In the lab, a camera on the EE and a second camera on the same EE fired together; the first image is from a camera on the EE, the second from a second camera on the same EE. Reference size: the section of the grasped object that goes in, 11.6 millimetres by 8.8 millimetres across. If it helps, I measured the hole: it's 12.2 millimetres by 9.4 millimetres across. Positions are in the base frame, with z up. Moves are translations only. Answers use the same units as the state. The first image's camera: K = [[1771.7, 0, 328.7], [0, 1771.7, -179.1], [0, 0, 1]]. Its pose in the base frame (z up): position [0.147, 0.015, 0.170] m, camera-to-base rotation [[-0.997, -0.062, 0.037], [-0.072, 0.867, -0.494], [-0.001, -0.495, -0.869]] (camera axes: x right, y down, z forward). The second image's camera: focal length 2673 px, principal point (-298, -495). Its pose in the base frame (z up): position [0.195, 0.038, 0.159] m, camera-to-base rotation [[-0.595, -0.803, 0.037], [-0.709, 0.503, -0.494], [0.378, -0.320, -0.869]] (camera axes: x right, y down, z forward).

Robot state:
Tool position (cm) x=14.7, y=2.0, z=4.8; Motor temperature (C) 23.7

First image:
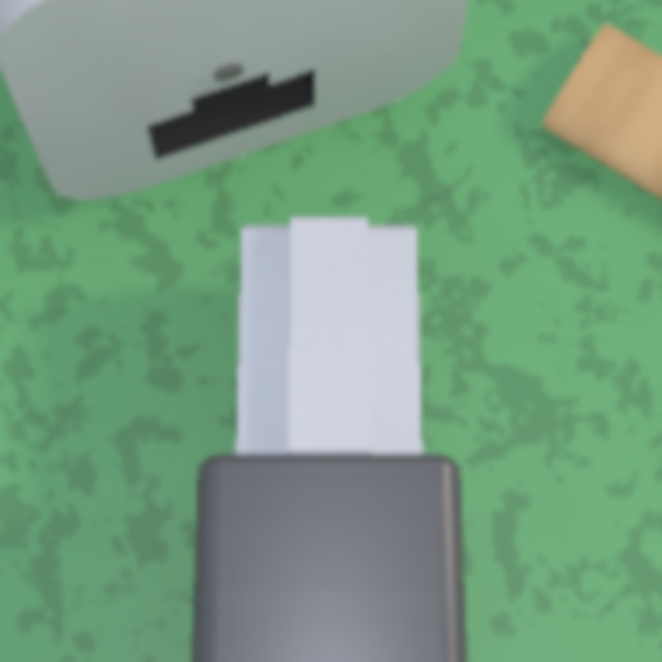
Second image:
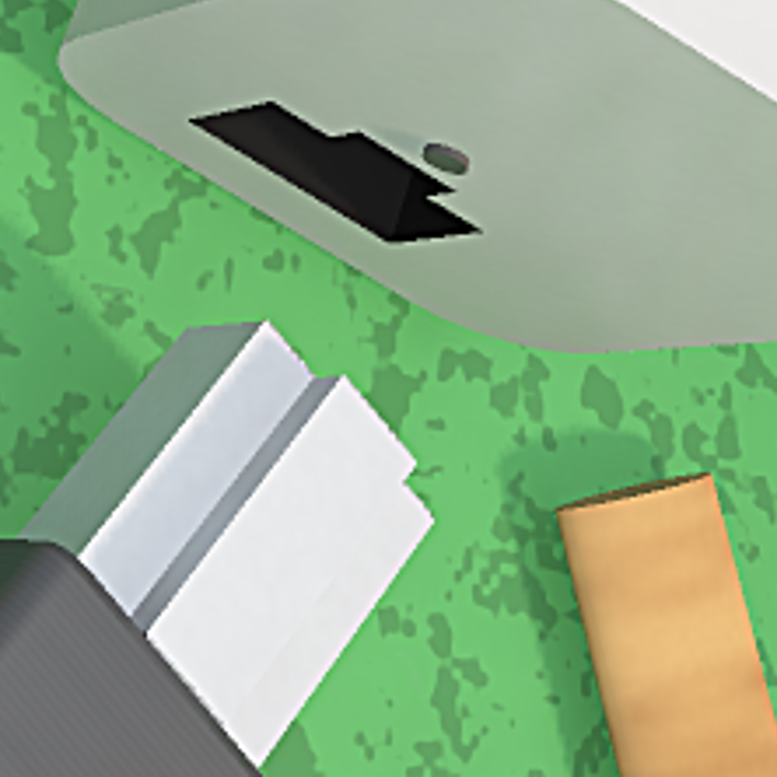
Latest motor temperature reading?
23.7 C

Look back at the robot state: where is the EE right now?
x=14.7, y=2.0, z=4.8
